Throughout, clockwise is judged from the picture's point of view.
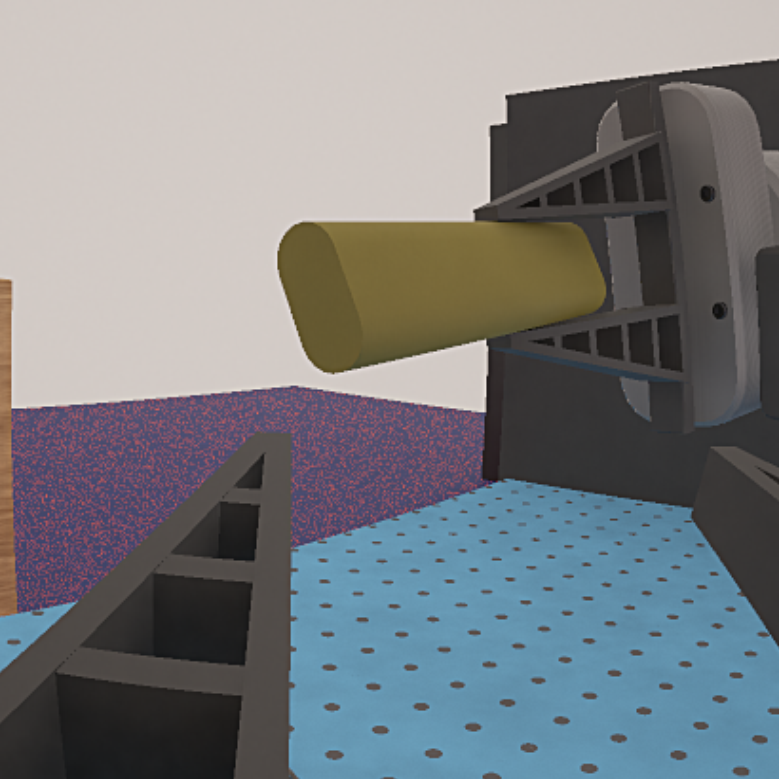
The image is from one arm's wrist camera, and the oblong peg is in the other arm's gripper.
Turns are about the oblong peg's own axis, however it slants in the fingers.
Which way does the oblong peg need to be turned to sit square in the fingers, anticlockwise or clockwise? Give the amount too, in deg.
clockwise, 18°
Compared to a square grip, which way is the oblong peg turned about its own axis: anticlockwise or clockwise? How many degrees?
anticlockwise, 18°
